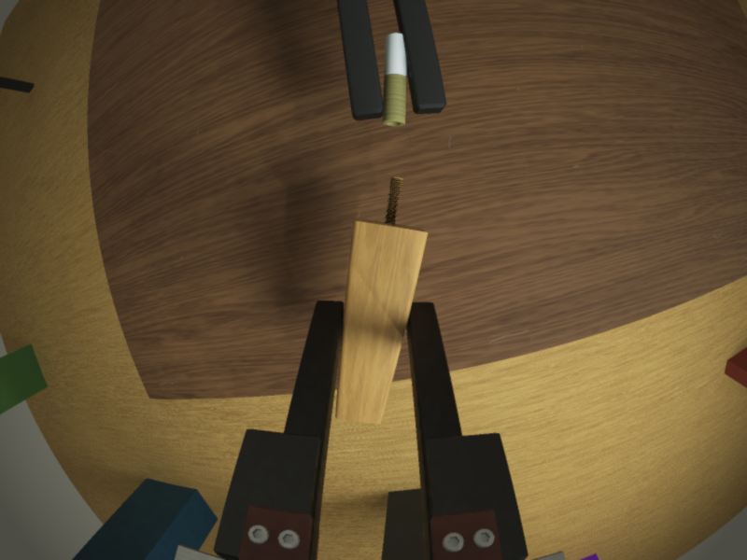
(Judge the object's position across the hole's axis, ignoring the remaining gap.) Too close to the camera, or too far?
Too far.
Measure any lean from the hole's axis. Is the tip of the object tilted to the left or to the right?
The tip is tilted to the right.
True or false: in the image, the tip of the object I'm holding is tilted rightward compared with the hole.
True
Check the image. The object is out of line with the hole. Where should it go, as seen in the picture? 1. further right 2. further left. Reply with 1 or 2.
2
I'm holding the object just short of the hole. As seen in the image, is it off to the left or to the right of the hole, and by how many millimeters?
To the right, 2 mm
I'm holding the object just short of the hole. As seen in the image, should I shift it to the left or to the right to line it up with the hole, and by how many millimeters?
To the left, 2 mm
